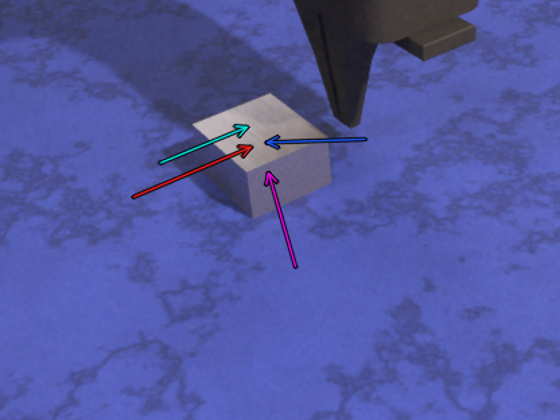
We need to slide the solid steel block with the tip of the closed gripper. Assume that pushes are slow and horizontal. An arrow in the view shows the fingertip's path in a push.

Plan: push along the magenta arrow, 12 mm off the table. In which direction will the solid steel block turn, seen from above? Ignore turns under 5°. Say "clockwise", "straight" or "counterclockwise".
straight

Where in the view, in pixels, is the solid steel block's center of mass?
(261, 153)

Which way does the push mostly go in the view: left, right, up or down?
up
